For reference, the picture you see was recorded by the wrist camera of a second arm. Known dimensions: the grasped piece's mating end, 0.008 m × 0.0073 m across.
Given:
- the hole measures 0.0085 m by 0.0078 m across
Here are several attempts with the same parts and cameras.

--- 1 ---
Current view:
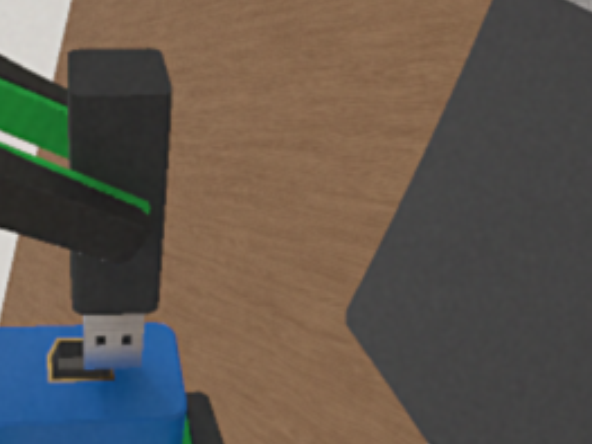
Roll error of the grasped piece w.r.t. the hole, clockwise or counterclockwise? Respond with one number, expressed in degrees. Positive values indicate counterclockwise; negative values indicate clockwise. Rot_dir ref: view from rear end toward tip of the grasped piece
0

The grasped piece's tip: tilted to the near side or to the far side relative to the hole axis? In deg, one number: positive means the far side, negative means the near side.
-2

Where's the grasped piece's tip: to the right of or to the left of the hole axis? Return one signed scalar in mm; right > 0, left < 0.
4.4

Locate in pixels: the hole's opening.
[80, 359]

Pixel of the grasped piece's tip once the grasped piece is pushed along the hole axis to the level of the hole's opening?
[110, 365]

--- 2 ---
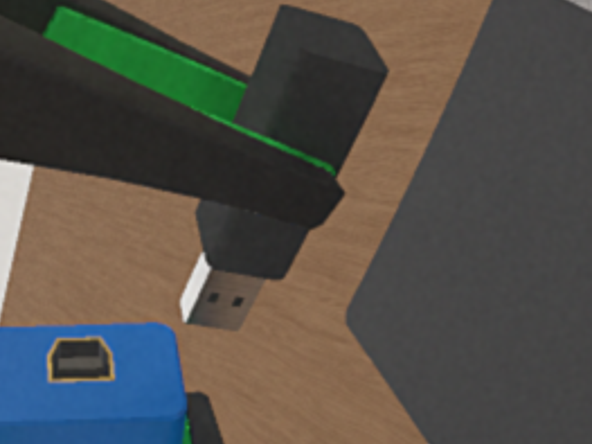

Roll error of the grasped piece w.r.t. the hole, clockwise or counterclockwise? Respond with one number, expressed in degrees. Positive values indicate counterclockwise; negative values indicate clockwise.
0

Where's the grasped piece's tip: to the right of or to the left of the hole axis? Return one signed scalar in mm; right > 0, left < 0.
17.7

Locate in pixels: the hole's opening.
[80, 359]

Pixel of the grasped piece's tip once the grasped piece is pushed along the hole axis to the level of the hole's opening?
[201, 356]

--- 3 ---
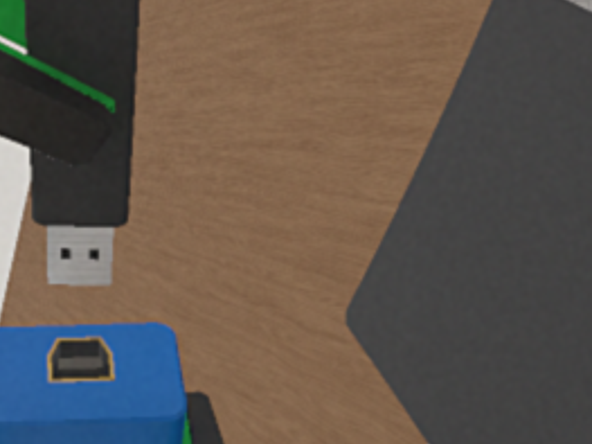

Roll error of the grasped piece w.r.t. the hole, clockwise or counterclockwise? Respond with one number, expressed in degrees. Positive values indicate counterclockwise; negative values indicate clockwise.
-4

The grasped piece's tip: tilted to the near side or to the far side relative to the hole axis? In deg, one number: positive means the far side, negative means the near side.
4

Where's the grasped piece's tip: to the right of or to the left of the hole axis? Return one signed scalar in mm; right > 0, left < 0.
0.0

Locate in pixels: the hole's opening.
[80, 359]

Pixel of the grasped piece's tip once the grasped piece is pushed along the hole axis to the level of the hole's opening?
[80, 367]
